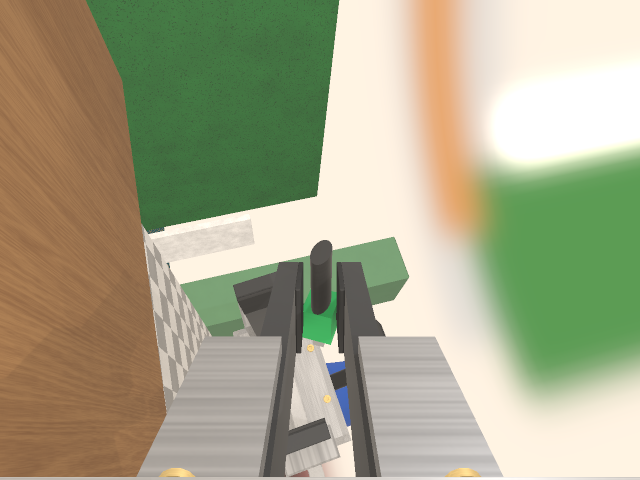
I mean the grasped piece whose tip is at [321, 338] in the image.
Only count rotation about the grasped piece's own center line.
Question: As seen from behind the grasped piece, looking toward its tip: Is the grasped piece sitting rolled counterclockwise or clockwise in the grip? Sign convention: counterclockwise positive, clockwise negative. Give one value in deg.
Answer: -18

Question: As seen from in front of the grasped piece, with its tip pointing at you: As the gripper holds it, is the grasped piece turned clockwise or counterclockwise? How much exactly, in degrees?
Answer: counterclockwise, 18°

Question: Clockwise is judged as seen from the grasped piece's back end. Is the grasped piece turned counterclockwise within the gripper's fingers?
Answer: no
